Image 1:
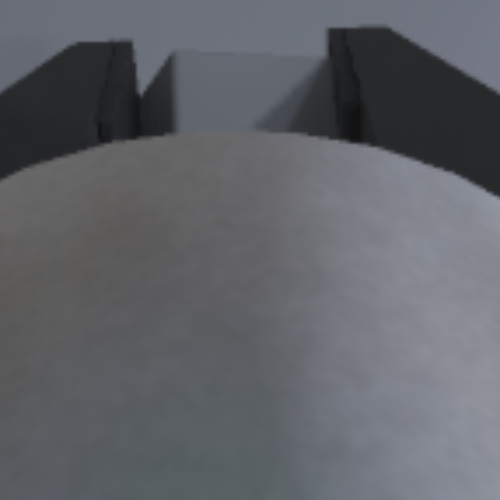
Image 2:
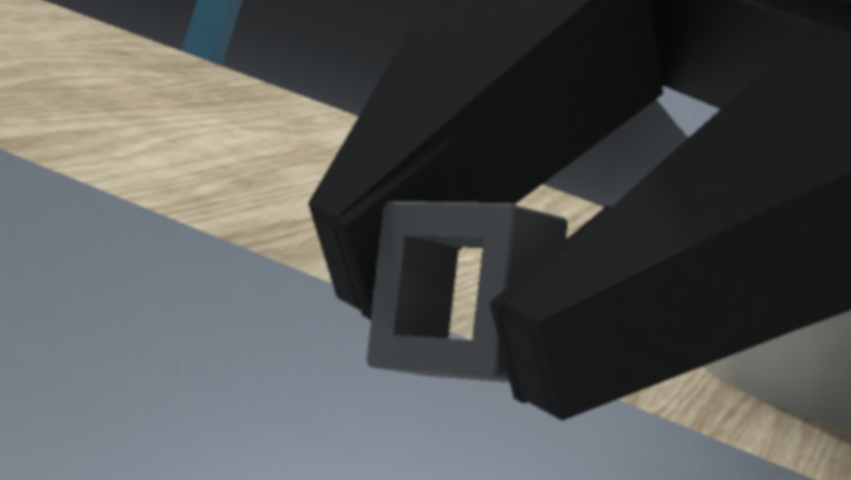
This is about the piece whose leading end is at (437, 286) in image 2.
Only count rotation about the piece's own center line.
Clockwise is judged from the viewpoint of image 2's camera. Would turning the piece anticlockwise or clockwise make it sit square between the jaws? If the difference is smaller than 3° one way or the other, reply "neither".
Clockwise
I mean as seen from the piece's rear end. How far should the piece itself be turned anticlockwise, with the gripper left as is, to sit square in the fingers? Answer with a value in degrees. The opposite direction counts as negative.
19
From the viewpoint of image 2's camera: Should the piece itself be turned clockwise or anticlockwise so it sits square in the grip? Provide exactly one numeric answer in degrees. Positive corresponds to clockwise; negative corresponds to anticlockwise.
19
